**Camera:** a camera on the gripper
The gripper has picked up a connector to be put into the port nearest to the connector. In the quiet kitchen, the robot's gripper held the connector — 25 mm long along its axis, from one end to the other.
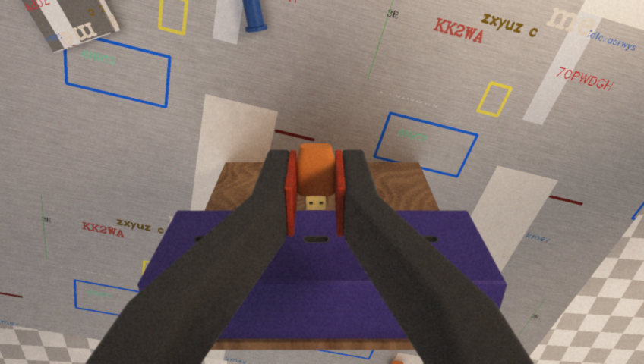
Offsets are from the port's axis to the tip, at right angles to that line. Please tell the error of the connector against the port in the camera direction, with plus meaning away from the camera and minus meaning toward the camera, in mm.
-1.7 mm

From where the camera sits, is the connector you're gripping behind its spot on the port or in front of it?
In front
